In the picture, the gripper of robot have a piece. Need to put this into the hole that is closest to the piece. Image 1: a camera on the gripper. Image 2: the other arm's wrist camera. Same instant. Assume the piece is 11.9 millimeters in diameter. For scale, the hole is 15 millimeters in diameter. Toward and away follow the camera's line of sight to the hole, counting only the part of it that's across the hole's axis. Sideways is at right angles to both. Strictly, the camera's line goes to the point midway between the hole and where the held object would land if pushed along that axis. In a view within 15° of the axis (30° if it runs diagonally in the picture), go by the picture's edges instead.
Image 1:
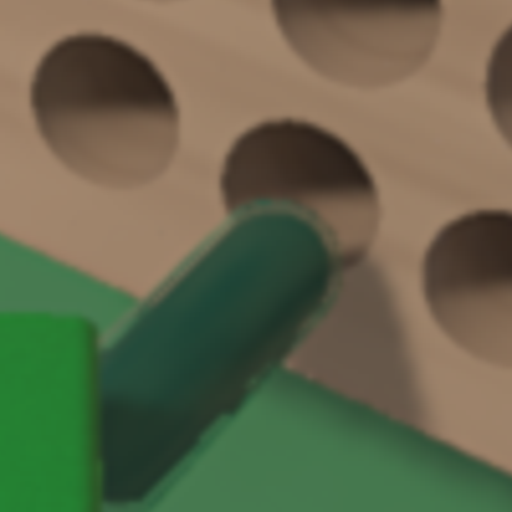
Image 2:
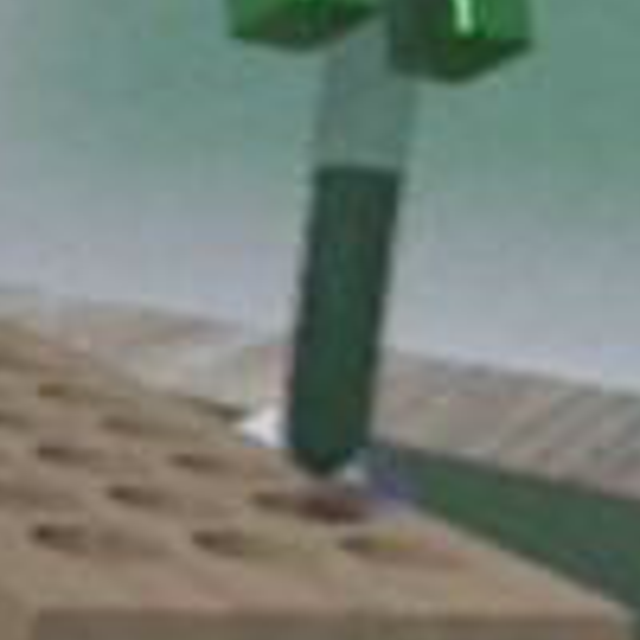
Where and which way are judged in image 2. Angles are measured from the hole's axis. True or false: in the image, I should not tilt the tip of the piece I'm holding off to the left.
False
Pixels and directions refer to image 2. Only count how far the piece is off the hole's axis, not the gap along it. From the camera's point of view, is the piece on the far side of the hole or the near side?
The far side
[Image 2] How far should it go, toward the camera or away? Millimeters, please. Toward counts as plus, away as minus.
+2.7 mm
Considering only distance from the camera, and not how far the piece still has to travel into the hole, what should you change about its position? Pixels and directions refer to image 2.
Move it closer to the camera
